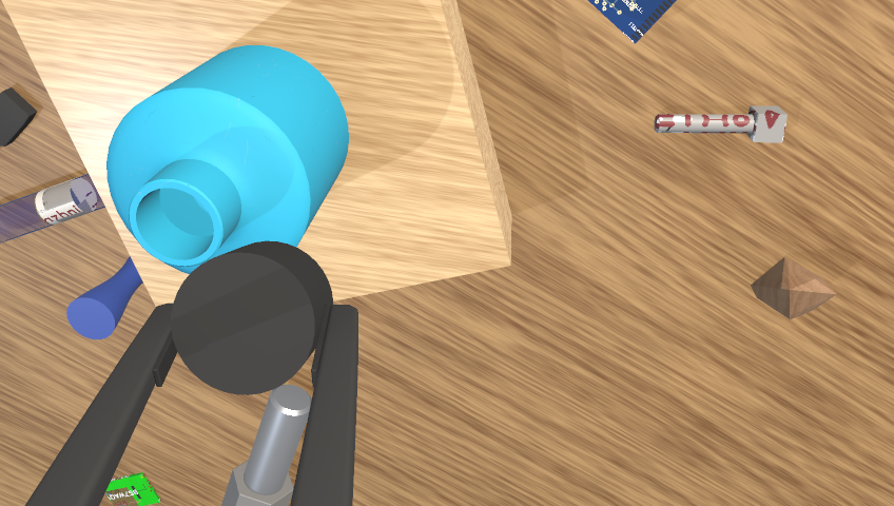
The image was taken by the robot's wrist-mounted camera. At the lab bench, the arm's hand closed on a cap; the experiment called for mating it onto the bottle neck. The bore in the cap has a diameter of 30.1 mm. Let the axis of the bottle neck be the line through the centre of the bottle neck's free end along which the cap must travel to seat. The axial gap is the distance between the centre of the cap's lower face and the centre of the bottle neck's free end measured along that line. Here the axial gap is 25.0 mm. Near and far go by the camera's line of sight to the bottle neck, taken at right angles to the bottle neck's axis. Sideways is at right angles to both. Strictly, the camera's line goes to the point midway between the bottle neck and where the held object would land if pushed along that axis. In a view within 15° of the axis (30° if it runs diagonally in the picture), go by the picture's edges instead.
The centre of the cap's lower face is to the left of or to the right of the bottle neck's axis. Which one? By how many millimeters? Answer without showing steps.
right, 34 mm
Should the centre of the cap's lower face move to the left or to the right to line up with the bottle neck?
left
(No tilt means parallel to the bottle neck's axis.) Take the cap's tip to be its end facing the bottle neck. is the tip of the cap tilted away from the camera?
yes
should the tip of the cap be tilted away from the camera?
no
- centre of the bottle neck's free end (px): (174, 224)
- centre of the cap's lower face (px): (270, 303)
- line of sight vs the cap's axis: 17.4°
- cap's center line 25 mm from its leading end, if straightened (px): (240, 356)
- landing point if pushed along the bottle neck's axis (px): (294, 260)
